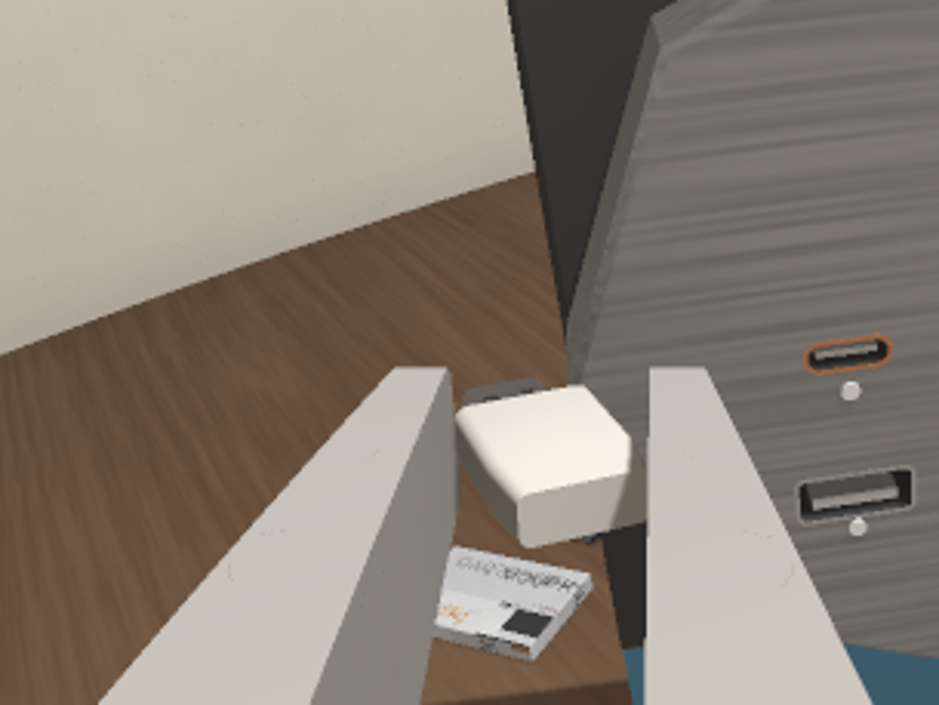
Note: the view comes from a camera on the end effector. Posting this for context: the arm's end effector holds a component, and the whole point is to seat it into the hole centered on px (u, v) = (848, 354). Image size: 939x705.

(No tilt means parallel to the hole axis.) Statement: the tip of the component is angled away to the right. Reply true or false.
false
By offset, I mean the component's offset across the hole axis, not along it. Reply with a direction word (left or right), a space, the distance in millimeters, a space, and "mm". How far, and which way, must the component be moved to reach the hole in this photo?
right 35.4 mm
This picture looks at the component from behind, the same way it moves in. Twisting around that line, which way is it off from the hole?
Clockwise.
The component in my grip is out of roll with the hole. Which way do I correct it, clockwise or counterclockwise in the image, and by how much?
Counterclockwise, by 7°.
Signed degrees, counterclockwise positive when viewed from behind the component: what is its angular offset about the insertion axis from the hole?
-7
